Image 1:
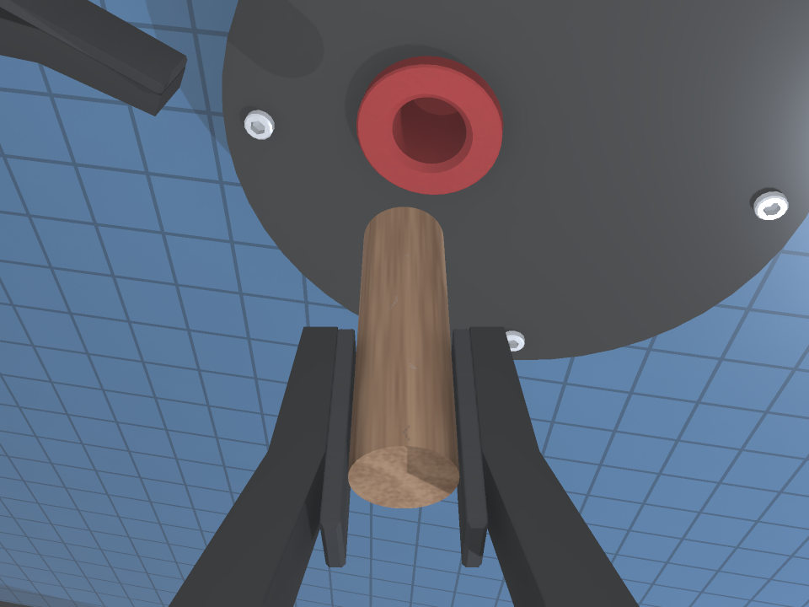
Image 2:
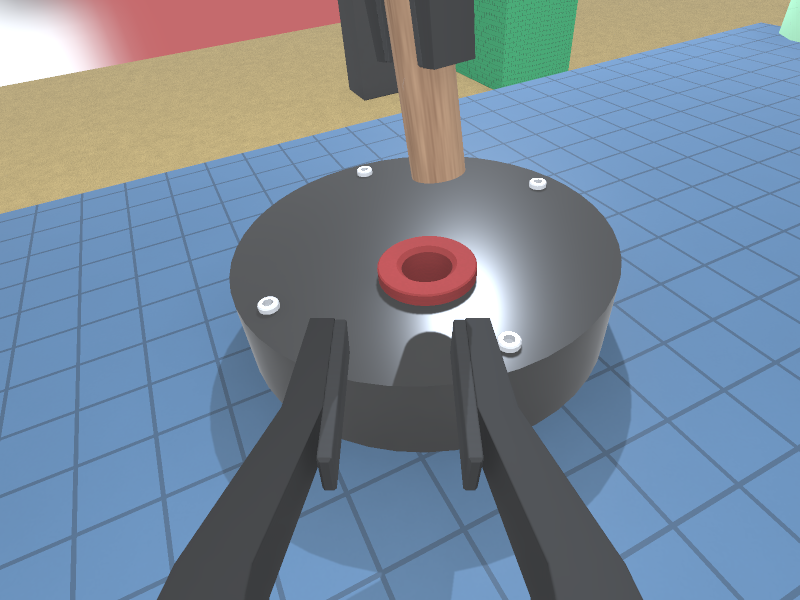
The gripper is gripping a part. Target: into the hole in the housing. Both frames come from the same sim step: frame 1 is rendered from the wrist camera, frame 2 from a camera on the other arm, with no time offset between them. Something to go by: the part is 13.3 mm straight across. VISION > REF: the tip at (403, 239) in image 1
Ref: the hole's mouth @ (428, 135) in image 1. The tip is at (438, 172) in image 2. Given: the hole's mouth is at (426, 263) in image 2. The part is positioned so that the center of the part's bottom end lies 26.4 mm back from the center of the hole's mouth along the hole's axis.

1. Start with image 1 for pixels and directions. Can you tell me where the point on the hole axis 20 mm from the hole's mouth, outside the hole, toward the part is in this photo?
(412, 197)
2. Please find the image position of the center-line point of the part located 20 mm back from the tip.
(403, 323)
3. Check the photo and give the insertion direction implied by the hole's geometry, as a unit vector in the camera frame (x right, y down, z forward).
[0.15, -0.69, 0.71]
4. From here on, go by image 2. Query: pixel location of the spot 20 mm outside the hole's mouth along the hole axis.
(423, 199)
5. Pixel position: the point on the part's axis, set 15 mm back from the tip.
(430, 110)
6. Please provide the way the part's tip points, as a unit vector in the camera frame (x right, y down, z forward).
[0.16, 0.82, 0.54]
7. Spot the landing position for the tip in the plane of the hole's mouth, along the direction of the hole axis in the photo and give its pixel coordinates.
(440, 259)
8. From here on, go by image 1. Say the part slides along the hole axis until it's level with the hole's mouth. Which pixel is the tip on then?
(424, 153)
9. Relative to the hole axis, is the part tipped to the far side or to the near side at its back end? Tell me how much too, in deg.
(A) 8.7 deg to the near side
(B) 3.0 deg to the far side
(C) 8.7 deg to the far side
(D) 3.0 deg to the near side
D
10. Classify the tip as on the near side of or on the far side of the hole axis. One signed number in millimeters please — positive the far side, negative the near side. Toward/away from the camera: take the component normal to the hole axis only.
4
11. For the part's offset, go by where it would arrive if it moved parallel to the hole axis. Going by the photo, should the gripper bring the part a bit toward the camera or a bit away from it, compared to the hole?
A bit toward the camera, 4 mm.
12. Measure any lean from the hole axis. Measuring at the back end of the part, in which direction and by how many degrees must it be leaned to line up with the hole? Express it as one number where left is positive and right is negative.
+8.4°
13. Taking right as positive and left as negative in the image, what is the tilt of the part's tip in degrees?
-8.4°
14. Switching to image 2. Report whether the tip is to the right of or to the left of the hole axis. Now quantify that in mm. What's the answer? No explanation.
4 mm right
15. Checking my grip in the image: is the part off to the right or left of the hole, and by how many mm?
Right, 4 mm
